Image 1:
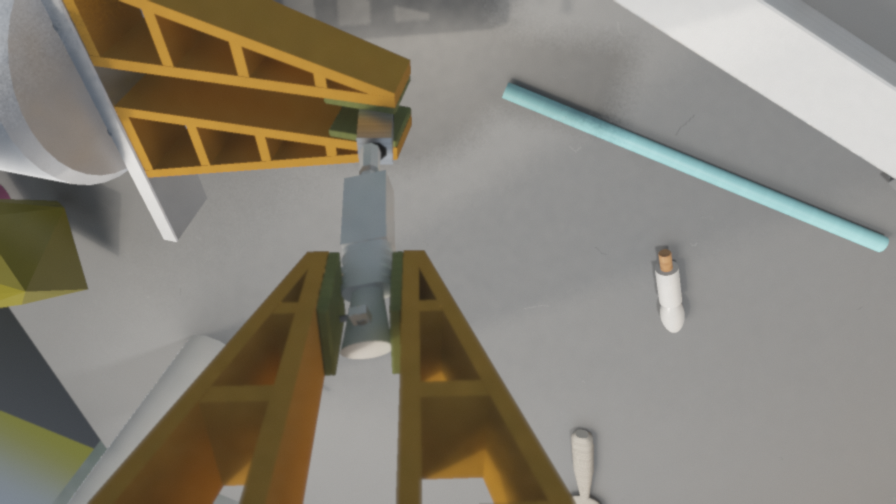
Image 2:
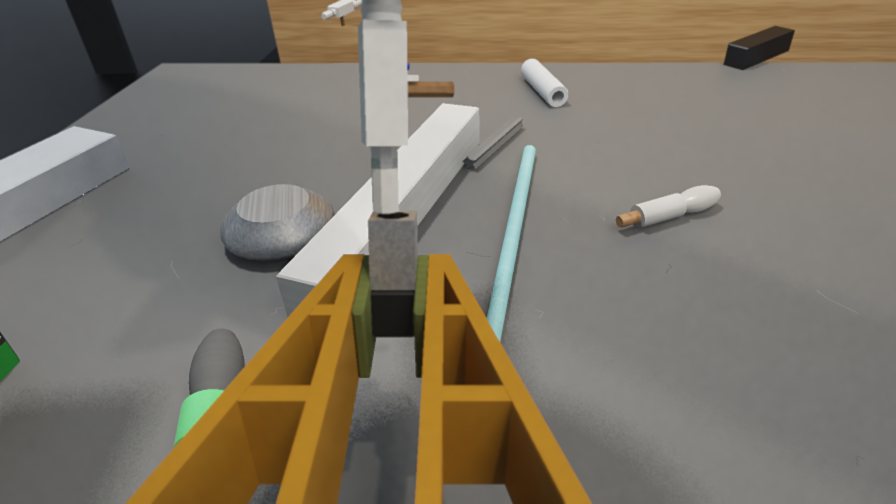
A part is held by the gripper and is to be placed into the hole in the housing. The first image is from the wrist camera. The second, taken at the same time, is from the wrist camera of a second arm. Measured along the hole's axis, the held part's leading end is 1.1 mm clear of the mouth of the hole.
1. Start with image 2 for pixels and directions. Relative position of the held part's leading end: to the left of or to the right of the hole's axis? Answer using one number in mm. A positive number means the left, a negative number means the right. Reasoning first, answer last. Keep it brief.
Leading end at (385, 211), hole at (393, 215)
Gap along the axis ≈ 1.1 mm
Pushed straight in, it lands at (385, 216)
Its miss has a component of 7.5 px to the left
Scale that way ≈ 5.28 px/mm
Offset = 7.5 / 5.28 = 1.4 mm
=> 1.4
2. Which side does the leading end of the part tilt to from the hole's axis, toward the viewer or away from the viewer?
toward
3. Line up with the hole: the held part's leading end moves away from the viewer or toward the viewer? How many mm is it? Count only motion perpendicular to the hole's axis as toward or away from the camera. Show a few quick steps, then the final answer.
Image 2: leading end at (385, 211), hole at (393, 215)
Image 1: leading end at (370, 150), hole at (375, 151)
Let g be the gap along the axis, d the offset away from image 2's camera, and s the offset to the right in image 2
s ≈ -1.4 mm
In image 2 it looks 0.8 mm out along the axis: 0.97 g + 0.23 d = 0.8
In image 1 it looks -1.3 mm across the axis (right is positive): 0.98 d + 0.21 s = -1.3
Solving: g = 1.1 mm, d = -1.0 mm
=> 1.0 mm away
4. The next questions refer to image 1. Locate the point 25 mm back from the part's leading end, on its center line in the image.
(368, 223)
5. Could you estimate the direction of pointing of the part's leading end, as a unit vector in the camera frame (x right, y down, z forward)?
[-0.07, -0.77, 0.64]
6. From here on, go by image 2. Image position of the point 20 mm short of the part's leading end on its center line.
(383, 101)
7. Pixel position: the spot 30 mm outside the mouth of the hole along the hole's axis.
(388, 49)
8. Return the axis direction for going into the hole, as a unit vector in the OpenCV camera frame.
[0.00, 0.96, 0.29]
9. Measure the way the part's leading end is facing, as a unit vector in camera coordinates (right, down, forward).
[0.00, 0.97, 0.26]
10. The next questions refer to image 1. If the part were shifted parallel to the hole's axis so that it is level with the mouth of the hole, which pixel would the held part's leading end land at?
(370, 147)
